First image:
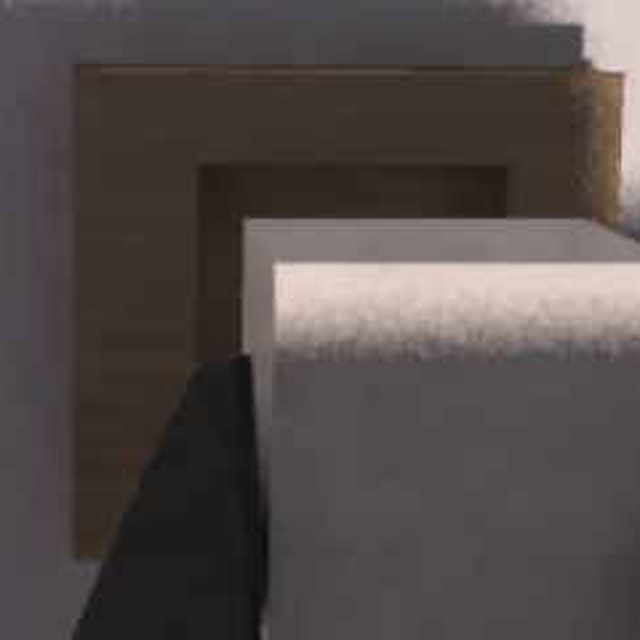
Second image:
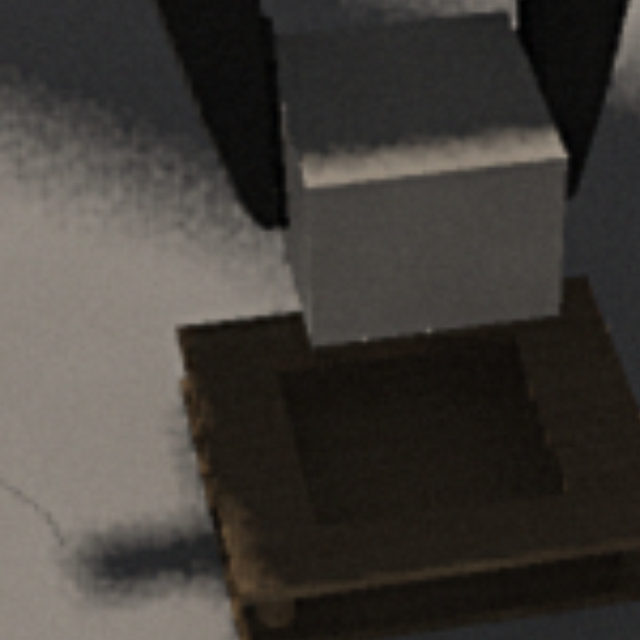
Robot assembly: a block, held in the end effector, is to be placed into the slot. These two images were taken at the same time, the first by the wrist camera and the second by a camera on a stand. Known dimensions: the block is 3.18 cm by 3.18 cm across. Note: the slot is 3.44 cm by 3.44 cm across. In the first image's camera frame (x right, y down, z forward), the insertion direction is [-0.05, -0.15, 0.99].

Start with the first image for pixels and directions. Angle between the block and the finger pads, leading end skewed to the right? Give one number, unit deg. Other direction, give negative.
-2
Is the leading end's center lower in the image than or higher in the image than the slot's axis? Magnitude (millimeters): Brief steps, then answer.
Leading end at [410, 387], slot at [351, 319]
Gap along the axis ≈ 29.5 mm
Pushed straight in, it lands at [360, 323]
Its miss has a component of 4.0 px toward the bottom of the picture
Scale that way ≈ 8.88 px/mm
Offset = 4.0 / 8.88 = 0.5 mm
So: lower, 0.5 mm
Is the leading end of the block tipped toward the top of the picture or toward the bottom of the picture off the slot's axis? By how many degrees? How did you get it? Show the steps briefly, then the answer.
Leading end at [410, 387]
20 mm back along its center line: [458, 445]
If it were straight, that would be at [457, 445]
The difference has a component of 0.1 px toward the top of the picture
At about 11.85 px/mm, that's 0.1 / 11.85 = 0.0 mm
Its tail end leans asin(0.0 / 20) = 0° that way
So: 0°
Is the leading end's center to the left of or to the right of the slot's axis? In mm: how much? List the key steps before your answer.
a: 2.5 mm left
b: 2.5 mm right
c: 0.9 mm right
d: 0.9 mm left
Leading end at [410, 387], slot at [351, 319]
Gap along the axis ≈ 29.5 mm
Pushed straight in, it lands at [360, 323]
Its miss has a component of 8.4 px to the right
Scale that way ≈ 8.99 px/mm
Offset = 8.4 / 8.99 = 0.9 mm
So: c
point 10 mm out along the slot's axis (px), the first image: [366, 338]
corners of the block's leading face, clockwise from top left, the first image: [244, 218], [586, 219], [571, 549], [238, 551]
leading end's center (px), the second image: [411, 253]
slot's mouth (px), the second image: [418, 425]
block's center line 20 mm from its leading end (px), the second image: [410, 125]
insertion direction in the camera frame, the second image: [-0.04, 0.68, 0.74]
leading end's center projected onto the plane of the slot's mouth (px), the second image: [410, 424]
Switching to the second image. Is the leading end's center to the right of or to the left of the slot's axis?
left
